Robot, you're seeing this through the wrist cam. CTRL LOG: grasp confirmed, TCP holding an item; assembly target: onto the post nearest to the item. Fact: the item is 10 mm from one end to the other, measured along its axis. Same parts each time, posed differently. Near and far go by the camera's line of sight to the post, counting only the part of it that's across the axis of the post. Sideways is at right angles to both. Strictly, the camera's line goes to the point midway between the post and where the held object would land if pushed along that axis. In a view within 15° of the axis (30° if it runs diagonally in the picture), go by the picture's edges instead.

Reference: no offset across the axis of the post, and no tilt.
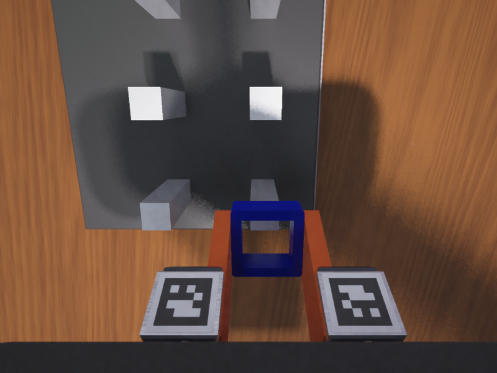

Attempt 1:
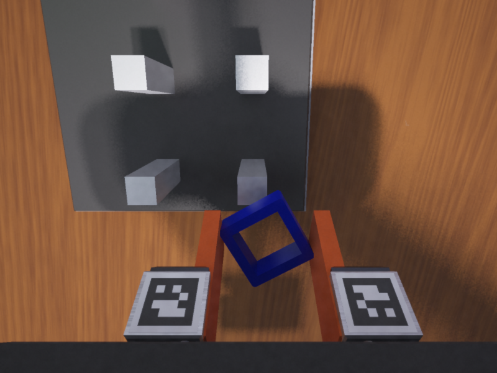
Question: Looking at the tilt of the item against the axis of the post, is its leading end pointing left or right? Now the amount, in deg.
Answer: 0°

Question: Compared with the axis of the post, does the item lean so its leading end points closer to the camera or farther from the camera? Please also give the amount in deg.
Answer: 0°

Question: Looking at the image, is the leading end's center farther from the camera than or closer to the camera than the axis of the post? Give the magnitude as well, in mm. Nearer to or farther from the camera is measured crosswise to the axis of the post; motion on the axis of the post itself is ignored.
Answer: 10.7 mm farther
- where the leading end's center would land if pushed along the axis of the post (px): (264, 216)

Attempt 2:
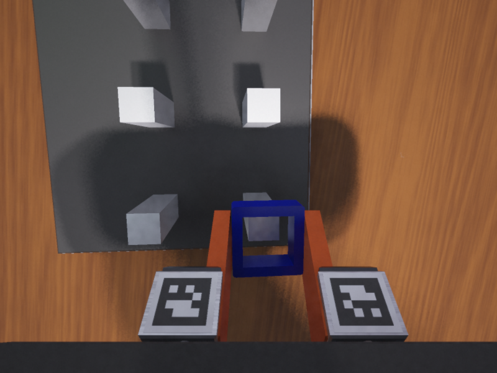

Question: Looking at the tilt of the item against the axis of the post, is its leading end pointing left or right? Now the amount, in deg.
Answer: 0°

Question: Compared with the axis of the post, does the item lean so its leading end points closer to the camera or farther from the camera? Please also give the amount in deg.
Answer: 0°

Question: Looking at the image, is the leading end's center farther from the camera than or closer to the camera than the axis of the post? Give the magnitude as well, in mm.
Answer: 0.4 mm farther
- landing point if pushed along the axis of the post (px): (262, 227)

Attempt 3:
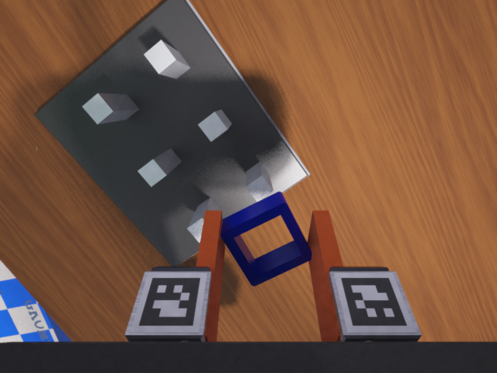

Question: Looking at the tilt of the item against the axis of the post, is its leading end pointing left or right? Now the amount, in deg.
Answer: 3° left

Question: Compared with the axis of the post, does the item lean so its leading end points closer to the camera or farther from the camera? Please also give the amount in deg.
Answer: 5° closer

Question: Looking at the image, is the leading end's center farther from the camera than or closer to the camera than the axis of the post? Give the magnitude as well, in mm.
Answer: 4.8 mm closer
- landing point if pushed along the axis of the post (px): (259, 180)

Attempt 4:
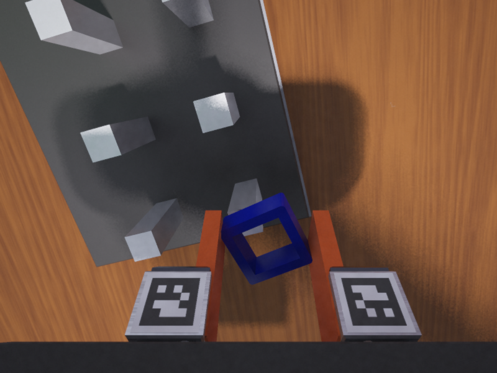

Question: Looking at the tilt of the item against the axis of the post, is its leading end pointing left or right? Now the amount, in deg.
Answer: 2° right

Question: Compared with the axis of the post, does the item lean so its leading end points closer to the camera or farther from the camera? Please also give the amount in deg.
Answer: 6° closer

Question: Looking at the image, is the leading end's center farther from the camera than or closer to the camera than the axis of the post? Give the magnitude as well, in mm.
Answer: 2.7 mm closer
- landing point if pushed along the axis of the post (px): (266, 216)

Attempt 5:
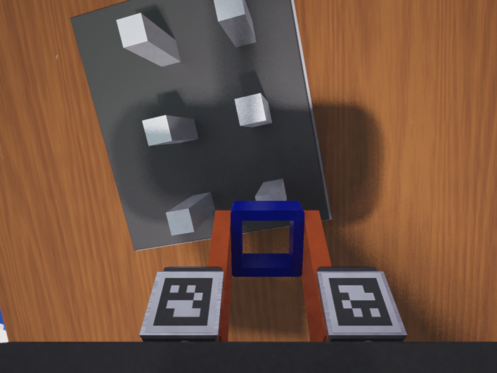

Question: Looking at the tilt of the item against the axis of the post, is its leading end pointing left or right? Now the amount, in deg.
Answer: 7° left

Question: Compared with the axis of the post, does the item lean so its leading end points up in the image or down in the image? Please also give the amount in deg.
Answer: 5° up

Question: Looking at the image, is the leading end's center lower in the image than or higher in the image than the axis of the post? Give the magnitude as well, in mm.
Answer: 1.4 mm lower
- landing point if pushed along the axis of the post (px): (272, 209)

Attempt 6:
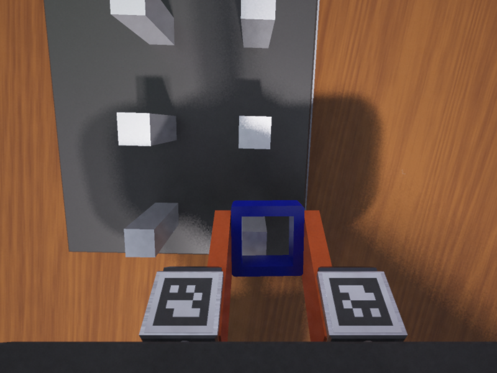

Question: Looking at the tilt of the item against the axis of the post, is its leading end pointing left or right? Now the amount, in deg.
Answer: 1° left

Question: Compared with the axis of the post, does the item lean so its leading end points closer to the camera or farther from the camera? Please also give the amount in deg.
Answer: 4° farther

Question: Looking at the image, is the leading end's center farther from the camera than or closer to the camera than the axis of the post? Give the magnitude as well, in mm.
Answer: 9.0 mm closer
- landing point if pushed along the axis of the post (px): (264, 222)

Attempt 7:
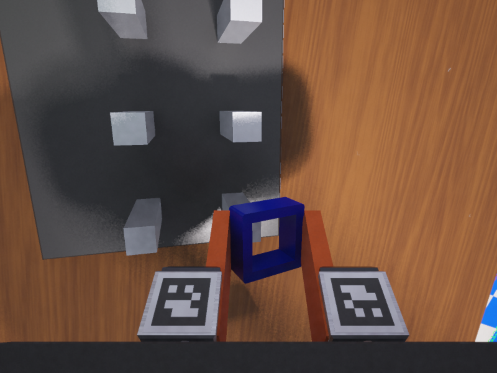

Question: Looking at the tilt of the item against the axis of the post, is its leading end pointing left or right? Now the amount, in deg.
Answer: 14° left

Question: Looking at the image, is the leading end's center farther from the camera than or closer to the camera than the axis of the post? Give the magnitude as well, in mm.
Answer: 7.9 mm closer
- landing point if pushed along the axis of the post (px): (245, 211)
